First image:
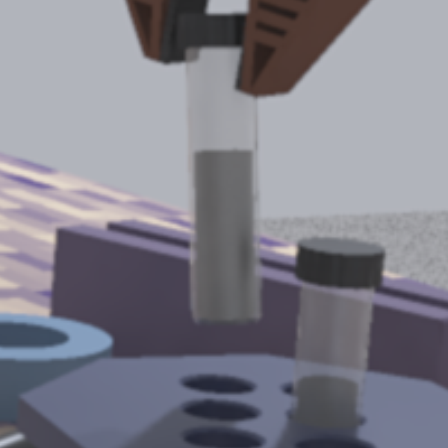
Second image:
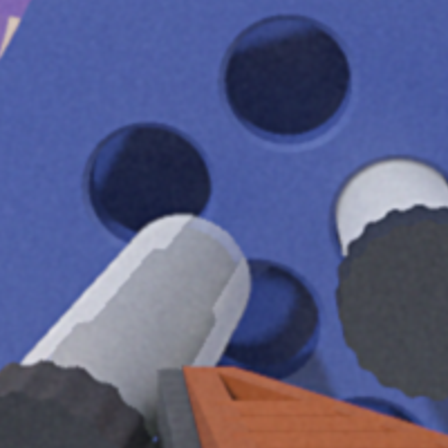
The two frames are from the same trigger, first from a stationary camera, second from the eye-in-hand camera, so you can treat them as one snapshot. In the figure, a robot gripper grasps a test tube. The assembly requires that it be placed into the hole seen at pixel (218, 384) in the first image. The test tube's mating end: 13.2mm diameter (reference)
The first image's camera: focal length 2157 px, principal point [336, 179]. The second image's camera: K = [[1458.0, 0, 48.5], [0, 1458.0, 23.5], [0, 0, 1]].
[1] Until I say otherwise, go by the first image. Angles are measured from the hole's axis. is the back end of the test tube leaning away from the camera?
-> yes
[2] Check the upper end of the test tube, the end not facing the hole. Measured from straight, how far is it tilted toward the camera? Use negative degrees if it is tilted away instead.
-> -4.7°
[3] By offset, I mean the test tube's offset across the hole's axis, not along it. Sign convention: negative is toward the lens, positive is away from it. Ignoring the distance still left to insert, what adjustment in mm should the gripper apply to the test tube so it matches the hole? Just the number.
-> 7.8
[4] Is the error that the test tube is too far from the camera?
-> No
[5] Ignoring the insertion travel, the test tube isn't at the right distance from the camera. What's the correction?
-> Move it farther from the camera.
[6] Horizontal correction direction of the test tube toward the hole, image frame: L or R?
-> L
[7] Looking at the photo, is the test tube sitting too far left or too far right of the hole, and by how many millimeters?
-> Too far right, 0.7 mm
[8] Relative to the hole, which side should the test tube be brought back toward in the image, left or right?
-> Left
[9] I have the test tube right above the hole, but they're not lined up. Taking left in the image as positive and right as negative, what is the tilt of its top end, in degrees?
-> 6.1°
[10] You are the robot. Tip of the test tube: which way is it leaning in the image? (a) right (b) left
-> a
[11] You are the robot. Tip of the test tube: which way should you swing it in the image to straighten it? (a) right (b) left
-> b
